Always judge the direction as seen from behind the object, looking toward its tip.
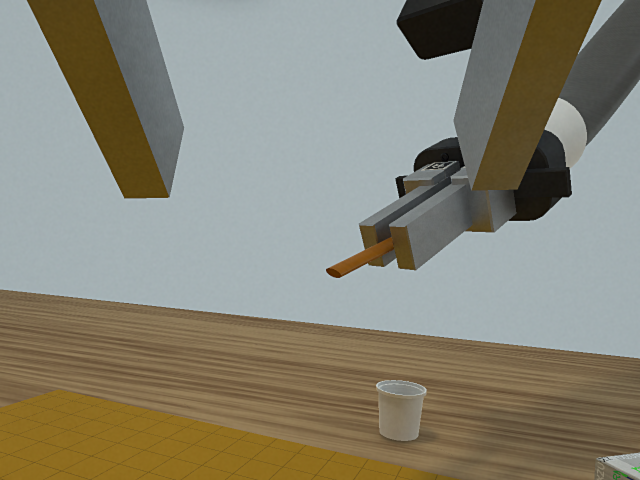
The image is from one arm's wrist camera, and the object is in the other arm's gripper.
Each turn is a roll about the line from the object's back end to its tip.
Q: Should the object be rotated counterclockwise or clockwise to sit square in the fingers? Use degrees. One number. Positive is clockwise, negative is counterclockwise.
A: +12.0
